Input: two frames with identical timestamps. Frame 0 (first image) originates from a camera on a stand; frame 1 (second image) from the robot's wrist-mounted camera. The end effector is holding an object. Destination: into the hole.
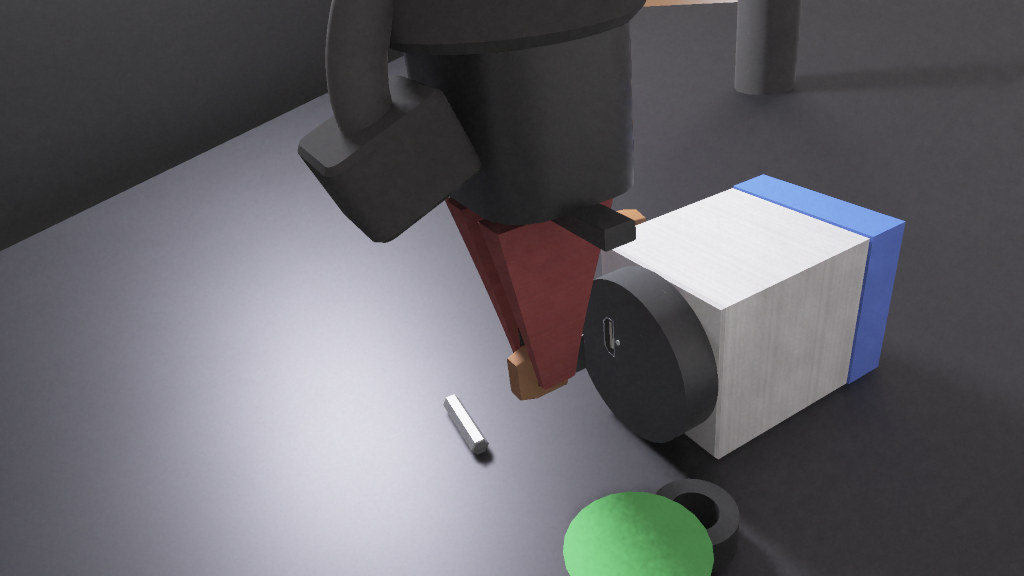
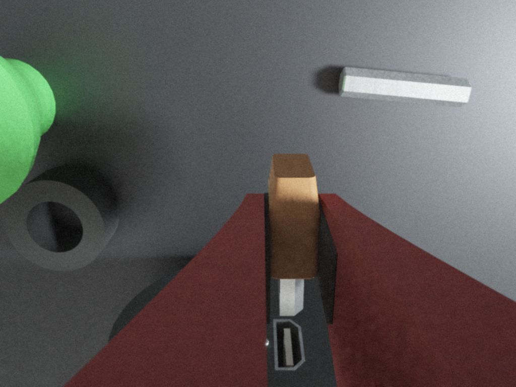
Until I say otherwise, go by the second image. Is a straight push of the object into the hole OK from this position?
Yes. It's lined up and straight, so slide it straight in.
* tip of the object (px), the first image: [581, 348]
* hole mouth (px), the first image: [609, 335]
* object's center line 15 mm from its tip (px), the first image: [545, 365]
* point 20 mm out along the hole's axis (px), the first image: [562, 357]
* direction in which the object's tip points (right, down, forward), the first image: [0.85, -0.34, 0.40]
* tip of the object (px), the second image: [289, 295]
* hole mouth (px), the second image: [288, 342]
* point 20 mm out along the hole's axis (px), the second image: [290, 260]
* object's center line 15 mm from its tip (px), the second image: [291, 227]
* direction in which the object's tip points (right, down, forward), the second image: [0.01, 0.93, 0.36]
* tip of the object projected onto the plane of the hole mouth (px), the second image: [288, 342]
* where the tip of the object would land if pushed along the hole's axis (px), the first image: [609, 335]

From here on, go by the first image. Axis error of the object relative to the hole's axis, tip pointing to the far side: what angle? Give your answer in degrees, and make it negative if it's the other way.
0.1

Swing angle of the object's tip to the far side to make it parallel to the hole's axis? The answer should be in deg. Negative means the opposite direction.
-0.1
